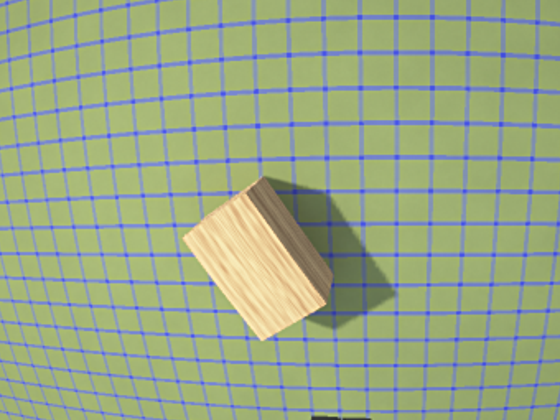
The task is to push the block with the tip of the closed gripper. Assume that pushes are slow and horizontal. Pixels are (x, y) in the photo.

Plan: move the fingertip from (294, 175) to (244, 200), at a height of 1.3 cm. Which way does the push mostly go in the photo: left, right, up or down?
left

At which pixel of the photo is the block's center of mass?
(261, 257)

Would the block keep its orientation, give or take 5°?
No.
